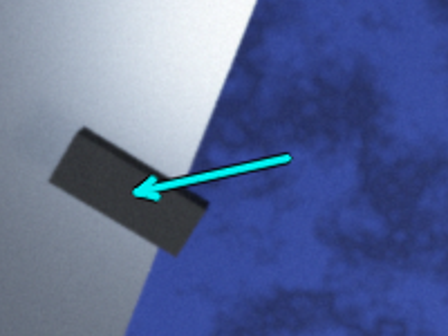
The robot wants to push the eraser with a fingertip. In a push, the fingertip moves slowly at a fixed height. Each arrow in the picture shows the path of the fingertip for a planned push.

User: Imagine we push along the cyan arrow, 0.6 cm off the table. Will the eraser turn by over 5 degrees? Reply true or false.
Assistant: true
